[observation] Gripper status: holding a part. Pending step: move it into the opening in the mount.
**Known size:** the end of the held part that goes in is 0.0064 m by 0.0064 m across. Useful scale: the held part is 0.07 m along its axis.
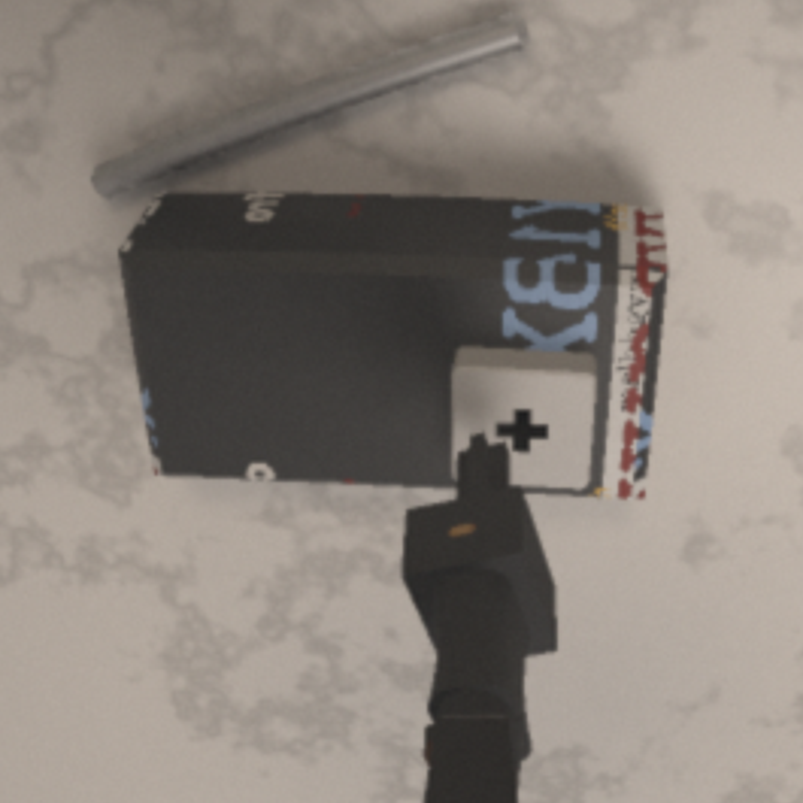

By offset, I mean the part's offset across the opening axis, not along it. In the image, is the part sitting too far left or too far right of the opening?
Left
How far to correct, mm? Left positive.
-4.5 mm
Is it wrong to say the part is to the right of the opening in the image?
Yes
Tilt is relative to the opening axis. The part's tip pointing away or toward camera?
toward
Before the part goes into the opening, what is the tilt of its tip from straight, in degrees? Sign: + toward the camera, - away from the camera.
+4.1°
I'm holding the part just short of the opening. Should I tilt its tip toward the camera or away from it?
Away from the camera.
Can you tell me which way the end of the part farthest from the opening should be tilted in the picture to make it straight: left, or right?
Left
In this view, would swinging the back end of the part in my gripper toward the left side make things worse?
No
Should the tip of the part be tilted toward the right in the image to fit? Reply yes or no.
yes
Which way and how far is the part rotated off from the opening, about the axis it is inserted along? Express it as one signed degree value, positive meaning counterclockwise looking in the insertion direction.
+15.9°
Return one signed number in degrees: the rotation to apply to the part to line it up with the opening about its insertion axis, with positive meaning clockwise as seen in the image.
15.9
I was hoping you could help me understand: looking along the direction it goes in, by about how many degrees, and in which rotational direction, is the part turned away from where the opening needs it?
15.9° counterclockwise
